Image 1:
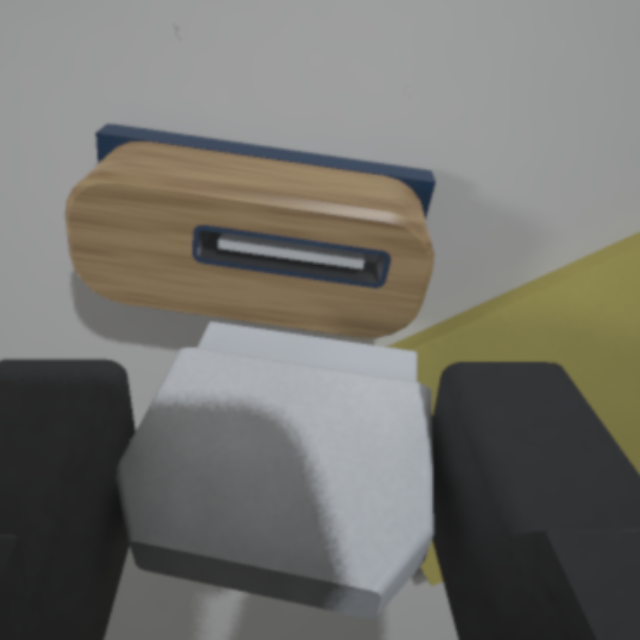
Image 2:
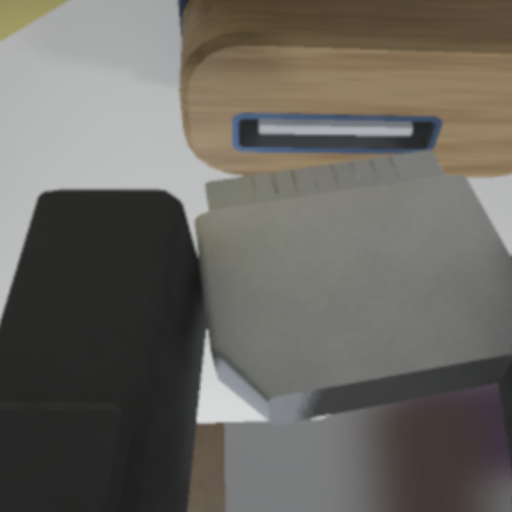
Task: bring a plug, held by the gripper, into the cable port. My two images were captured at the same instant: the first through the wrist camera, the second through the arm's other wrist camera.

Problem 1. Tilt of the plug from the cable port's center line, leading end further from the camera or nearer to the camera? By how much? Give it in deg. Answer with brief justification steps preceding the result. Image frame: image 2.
If it were straight, the plug would be seen about 45° from end-on
It's seen about 42° from end-on
Its back end leans 45 - 42 = 3° nearer to the camera, so its leading end points further from the camera
Final answer: 3 deg further

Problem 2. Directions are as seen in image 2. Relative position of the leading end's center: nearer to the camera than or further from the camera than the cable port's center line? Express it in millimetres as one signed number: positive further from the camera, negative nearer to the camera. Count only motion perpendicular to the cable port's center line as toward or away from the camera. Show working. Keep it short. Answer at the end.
Image 2: leading end at [320, 179], cable port at [337, 134]
Image 1: leading end at [310, 348], cable port at [290, 257]
Let g be the gap along the axis, d the offset away from image 2's camera, and s the offset to the right in image 2
s ≈ -3.1 mm
In image 2 it looks 4.8 mm out along the axis: 0.66 g + 0.75 d + 0.02 s = 4.8
In image 1 it looks 11.6 mm out along the axis: 0.52 g - 0.82 d + 0.24 s = 11.6
Solving: g = 14.2 mm, d = -6.0 mm
Final answer: -6.0

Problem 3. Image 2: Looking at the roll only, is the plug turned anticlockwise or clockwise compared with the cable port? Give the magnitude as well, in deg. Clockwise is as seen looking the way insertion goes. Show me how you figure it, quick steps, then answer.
Across its leading end, its midline runs from [206, 195] to [429, 163]
Matched to the cable port, that would run from [205, 187] to [427, 171]
So it's rolled about 5° anticlockwise
Final answer: 5 deg anticlockwise

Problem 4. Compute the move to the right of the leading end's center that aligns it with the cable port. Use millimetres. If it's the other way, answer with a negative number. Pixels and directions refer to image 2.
3.1

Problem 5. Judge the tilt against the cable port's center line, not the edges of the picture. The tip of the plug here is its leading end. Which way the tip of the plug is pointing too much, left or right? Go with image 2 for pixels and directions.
It points too much to the left.

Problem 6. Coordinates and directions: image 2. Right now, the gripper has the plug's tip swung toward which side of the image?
Left
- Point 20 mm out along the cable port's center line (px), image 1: [276, 341]
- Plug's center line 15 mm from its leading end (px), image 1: [286, 441]
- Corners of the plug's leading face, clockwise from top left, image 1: [209, 320], [417, 350], [412, 376], [211, 345]
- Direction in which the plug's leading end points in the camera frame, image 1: [0.18, -0.56, 0.81]
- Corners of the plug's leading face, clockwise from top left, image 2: [203, 180], [433, 147], [426, 178], [209, 210]
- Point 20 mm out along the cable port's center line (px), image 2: [355, 242]
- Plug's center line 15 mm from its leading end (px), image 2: [350, 270]
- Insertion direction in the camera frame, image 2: [-0.08, -0.84, 0.54]
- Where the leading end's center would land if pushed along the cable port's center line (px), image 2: [310, 104]
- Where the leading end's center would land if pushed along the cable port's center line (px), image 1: [315, 288]
